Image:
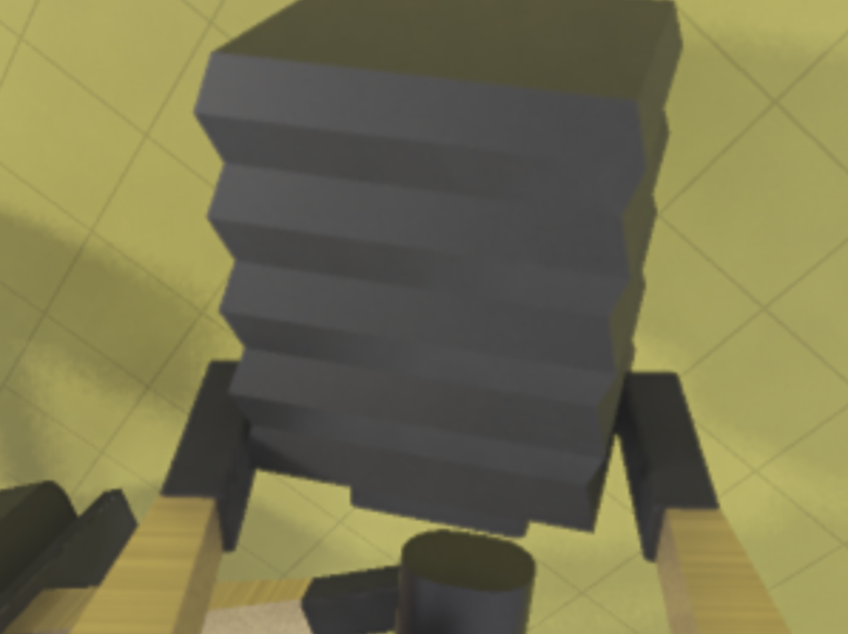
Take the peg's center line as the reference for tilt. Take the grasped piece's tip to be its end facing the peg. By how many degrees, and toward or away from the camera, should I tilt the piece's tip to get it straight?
9 degrees, toward the camera.
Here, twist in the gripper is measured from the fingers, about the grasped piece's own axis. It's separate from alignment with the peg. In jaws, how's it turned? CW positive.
+14°
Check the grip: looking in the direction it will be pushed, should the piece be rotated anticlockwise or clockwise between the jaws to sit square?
It should be rotated anticlockwise between the jaws.
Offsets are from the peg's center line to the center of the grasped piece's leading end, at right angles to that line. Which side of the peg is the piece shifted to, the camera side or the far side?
The far side, 1 mm.
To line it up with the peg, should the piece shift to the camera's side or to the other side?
the camera's side
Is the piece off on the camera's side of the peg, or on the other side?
the other side
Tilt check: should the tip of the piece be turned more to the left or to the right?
left
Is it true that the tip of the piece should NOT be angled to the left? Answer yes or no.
no
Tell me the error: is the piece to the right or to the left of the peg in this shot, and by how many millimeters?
To the left, 4 millimeters
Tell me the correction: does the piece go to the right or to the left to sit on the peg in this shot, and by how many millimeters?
To the right, 4 millimeters
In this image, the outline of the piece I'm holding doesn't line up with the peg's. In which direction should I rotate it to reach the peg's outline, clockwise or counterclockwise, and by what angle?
Counterclockwise, 4°.
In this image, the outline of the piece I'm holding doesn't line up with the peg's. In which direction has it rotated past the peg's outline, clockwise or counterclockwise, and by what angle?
Clockwise, 4°.
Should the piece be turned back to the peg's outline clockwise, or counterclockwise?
counterclockwise
